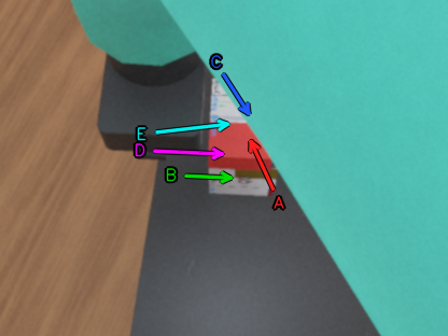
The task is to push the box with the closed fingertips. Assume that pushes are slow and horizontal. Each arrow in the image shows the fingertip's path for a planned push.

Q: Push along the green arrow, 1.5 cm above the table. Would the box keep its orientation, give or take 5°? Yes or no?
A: No
